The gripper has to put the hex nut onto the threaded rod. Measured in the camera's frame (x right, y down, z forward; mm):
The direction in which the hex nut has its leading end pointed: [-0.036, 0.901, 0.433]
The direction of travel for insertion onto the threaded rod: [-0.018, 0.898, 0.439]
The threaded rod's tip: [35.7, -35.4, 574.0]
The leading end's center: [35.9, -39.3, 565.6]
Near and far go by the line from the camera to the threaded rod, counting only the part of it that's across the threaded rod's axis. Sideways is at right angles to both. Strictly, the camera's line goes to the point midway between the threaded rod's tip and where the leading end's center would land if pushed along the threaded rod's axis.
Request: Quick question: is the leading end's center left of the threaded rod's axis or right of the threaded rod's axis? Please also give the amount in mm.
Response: 0 mm

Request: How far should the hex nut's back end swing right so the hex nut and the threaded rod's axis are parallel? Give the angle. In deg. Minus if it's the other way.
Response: -1

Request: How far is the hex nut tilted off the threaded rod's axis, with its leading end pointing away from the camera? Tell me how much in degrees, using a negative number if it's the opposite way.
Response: 0

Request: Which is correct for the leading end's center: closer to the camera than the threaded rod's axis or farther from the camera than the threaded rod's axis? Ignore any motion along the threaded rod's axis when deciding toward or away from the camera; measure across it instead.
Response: Closer
